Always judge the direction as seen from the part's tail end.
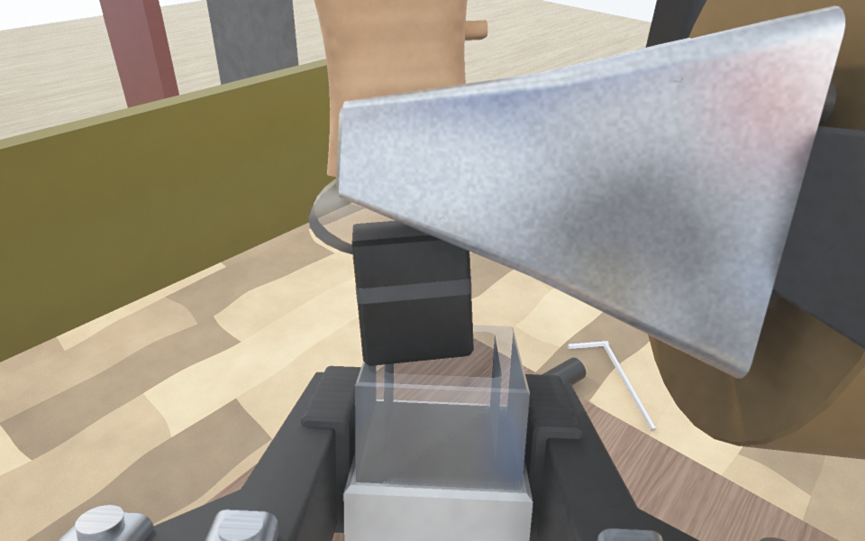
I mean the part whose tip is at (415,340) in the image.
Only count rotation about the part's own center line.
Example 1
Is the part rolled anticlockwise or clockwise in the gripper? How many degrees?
anticlockwise, 8°

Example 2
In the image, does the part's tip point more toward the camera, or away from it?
away

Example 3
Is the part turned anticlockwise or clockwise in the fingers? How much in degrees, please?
anticlockwise, 8°
